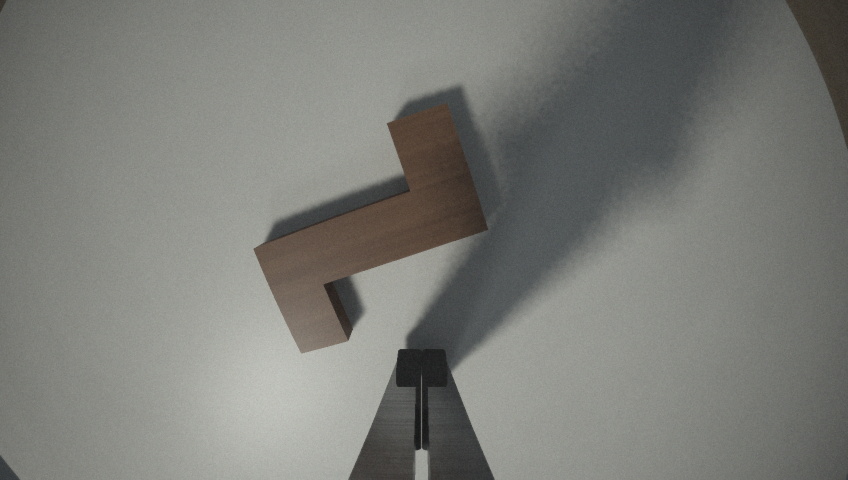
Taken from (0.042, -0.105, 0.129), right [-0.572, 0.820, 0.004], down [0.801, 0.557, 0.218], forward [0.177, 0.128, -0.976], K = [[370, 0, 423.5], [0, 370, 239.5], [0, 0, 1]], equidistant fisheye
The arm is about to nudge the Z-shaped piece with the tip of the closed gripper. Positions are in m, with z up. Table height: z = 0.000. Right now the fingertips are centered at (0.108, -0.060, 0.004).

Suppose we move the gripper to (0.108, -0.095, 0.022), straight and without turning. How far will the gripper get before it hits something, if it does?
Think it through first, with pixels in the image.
Path of the gripper's tip: (421, 369) to (334, 346)
Height above the table: 0.004 m to 0.022 m
Nothing is in the way.
Answer: All the way

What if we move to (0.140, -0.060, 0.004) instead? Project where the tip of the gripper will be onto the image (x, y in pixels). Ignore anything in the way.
(379, 418)

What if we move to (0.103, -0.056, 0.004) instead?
(436, 365)
